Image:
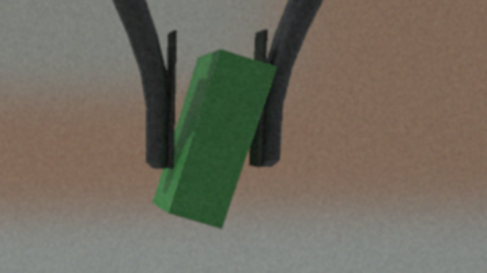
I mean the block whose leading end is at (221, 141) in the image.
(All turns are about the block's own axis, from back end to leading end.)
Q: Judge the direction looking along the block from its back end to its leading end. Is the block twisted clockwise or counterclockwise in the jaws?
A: counterclockwise
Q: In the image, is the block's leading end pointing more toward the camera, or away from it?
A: toward
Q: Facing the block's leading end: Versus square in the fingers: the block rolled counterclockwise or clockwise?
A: clockwise
